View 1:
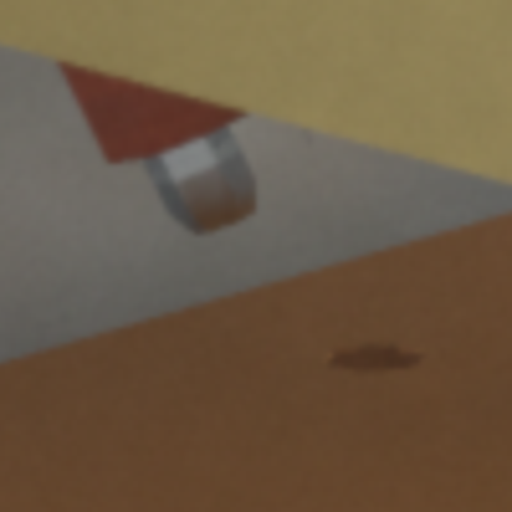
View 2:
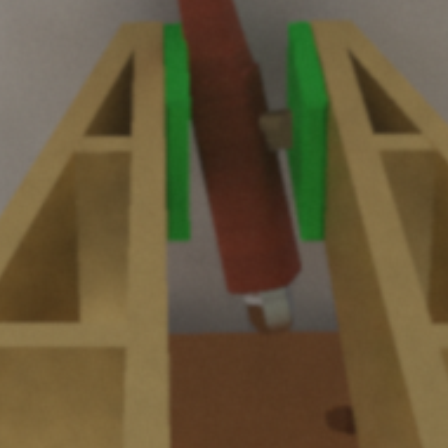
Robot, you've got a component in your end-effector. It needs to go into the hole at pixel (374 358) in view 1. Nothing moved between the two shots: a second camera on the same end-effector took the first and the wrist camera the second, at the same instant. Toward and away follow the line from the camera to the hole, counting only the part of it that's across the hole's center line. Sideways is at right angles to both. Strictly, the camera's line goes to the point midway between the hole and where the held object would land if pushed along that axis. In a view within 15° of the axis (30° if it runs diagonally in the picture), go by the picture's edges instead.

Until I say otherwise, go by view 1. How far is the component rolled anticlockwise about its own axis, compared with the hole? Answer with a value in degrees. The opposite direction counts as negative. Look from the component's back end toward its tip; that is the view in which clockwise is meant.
-16
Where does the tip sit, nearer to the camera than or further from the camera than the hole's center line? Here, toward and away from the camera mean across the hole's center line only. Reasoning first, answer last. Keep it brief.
View 1: tip at [225, 223], hole at [374, 358]
View 2: tip at [275, 329], hole at [348, 418]
Let g be the gap along the axis, d the offset away from view 1's camera, and s the offset to the right in view 1
s ≈ -6.5 mm
In view 1 it looks 7.3 mm out along the axis: 0.96 g + 0.28 d + 0.01 s = 7.3
In view 2 it looks -7.1 mm across the axis (right is positive): 0.63 d + 0.78 s = -7.1
Solving: g = 8.6 mm, d = -3.2 mm
Answer: Nearer
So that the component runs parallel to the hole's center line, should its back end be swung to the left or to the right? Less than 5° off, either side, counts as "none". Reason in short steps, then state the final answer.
Tip at [225, 223]
10 mm back along its center line: [138, 53]
If it were straight, that would be at [204, 39]
The difference has a component of 67.3 px to the left
At about 20.09 px/mm, that's 67.3 / 20.09 = 3.3 mm
Its back end leans asin(3.3 / 10) = 19° that way, so its tip points to the right
Answer: Right
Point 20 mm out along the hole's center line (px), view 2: [350, 240]
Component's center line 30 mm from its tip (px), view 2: [212, 31]
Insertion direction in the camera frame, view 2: [0.05, 0.94, 0.34]
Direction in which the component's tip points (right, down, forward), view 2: [0.21, 0.98, 0.03]
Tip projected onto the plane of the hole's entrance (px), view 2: [276, 403]
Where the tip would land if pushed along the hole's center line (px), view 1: [244, 379]
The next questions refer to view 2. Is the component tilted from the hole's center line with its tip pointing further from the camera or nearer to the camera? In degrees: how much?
Nearer, 16°
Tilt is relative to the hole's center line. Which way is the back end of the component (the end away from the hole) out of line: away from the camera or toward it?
Away from the camera
